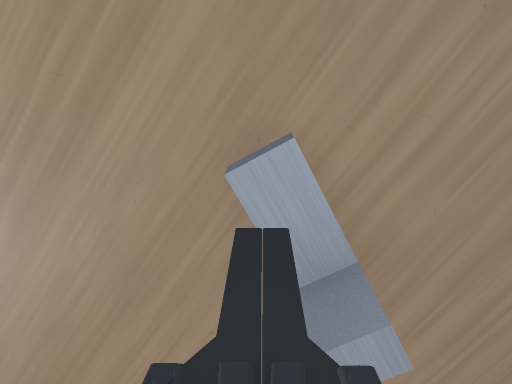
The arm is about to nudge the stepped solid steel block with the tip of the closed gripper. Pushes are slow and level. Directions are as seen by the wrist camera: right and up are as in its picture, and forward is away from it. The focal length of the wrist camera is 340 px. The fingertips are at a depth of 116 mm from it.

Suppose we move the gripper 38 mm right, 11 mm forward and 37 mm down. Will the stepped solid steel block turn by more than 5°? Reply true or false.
false

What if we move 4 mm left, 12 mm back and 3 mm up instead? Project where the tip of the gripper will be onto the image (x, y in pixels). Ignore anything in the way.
(248, 240)

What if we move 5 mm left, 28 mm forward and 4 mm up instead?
(248, 224)

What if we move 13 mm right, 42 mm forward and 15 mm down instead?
(287, 263)

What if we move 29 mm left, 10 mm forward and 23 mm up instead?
(184, 177)

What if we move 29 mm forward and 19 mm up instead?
(260, 188)

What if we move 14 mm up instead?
(262, 203)

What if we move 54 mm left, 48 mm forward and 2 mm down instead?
(148, 234)

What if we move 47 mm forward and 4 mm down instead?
(260, 238)
